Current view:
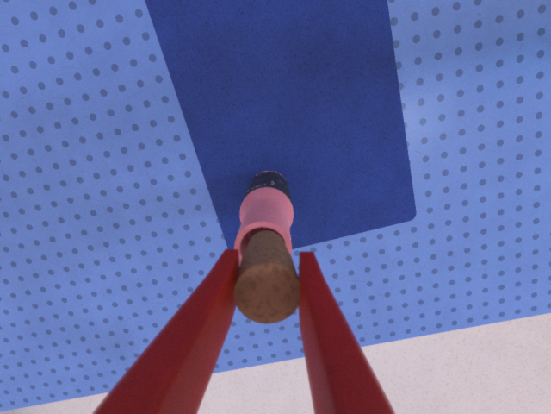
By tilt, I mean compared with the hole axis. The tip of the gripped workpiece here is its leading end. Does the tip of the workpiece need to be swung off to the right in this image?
Yes.

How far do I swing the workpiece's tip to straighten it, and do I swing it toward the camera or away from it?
2°, toward the camera

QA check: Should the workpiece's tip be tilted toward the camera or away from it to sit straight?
The tip should be tilted 2° toward the camera.

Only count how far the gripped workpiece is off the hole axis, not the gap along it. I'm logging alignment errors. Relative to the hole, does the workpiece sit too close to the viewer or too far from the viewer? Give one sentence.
It sits too close to the viewer.

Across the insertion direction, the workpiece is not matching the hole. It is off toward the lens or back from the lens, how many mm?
Toward the lens, 1.8 mm.

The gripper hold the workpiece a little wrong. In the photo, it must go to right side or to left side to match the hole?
Left side

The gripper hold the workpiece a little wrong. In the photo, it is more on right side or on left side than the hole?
Right side
